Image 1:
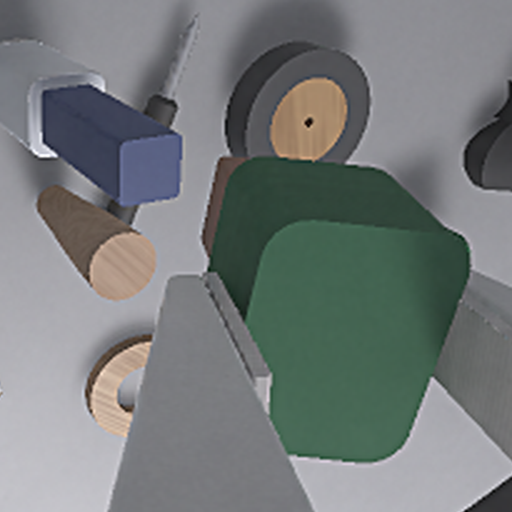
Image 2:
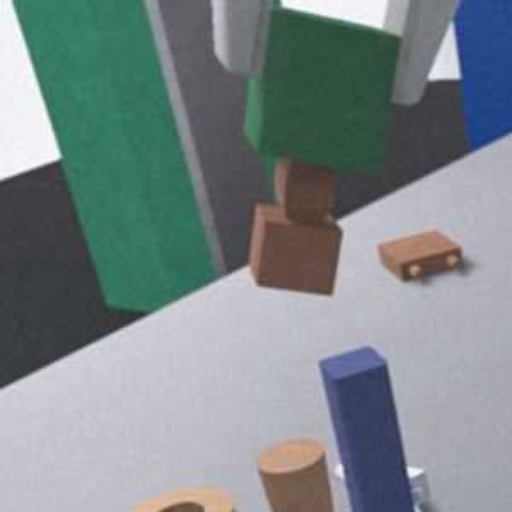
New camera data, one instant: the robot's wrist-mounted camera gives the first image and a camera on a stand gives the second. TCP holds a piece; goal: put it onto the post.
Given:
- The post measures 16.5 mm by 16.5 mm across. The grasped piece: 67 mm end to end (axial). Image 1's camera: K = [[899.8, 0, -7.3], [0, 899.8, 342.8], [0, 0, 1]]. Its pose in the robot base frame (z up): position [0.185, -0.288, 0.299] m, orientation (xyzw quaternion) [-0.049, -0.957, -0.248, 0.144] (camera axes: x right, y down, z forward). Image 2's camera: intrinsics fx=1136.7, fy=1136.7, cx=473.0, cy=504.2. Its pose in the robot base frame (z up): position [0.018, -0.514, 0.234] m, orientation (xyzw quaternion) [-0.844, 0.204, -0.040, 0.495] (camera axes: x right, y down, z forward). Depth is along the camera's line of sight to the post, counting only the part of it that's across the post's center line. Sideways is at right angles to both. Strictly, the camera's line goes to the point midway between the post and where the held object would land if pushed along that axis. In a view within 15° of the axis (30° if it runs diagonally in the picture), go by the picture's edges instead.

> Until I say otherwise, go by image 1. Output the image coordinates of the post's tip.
(150, 170)

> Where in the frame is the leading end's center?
(255, 204)

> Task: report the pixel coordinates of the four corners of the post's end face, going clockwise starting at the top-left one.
(120, 142), (183, 132), (179, 197), (119, 207)

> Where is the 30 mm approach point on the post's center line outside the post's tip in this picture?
(213, 212)

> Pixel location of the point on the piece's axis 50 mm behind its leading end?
(311, 302)

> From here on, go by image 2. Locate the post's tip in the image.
(352, 362)

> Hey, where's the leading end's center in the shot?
(290, 281)

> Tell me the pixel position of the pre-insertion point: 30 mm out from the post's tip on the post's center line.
(331, 261)

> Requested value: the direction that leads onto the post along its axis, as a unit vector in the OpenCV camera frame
[0.13, 0.85, 0.51]

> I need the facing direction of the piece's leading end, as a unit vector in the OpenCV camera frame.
[-0.21, 0.90, 0.39]

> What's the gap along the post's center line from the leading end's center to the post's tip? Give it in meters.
0.0271 m

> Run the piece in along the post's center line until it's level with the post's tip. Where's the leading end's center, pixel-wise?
(311, 372)

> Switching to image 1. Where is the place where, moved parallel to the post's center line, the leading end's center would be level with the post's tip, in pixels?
(195, 168)

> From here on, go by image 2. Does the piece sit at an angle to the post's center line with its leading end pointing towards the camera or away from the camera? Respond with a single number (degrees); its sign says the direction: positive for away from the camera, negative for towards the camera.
-4

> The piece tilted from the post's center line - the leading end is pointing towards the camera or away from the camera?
towards

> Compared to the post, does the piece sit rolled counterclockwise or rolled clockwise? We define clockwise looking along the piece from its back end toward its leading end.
clockwise

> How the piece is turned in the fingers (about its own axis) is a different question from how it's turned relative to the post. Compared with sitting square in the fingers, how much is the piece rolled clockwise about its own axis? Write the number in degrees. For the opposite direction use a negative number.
8

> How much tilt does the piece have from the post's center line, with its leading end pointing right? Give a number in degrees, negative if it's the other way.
-21

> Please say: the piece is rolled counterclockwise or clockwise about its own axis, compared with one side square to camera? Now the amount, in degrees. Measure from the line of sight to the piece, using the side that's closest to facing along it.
counterclockwise, 10°

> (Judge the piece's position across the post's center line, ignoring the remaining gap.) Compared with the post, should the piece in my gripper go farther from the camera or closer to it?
It should go farther from the camera.

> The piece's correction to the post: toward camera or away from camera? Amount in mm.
Away from camera, 1.6 mm.

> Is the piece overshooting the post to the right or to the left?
left

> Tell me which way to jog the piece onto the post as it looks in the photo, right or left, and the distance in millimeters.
Right, 12.1 millimeters
